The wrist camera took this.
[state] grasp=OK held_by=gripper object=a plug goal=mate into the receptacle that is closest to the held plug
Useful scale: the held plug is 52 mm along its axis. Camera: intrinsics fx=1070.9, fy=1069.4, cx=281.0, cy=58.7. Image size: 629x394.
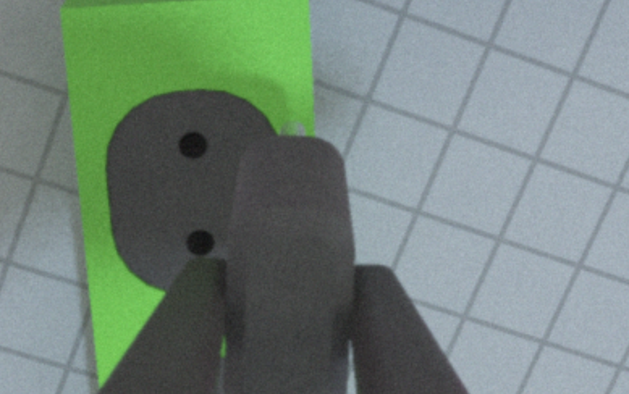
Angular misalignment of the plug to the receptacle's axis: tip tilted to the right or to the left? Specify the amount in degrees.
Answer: right, 5 degrees

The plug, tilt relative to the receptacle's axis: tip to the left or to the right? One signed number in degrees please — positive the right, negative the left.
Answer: 5

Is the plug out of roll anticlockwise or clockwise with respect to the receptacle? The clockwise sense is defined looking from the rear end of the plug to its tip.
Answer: clockwise

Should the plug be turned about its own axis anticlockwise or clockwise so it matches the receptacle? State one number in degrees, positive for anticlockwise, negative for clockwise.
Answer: 5

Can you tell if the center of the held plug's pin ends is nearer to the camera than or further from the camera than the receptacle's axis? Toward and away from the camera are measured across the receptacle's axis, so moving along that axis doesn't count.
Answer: nearer

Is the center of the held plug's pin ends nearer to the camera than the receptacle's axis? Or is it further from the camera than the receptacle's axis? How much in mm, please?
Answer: nearer, 3.3 mm

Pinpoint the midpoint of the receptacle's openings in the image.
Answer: (196, 194)

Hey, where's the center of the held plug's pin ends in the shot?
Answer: (290, 183)

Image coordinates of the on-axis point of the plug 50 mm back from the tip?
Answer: (288, 322)

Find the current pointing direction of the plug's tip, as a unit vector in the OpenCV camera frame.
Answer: [0.01, -0.25, 0.97]

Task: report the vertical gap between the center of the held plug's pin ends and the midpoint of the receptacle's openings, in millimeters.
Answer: 8.6 mm

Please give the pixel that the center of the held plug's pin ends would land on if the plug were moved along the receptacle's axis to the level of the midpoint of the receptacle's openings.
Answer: (286, 166)

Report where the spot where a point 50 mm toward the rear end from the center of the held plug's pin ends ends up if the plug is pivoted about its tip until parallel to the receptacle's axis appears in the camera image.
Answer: (323, 321)

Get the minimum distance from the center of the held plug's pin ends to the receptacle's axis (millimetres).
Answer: 17.1 mm
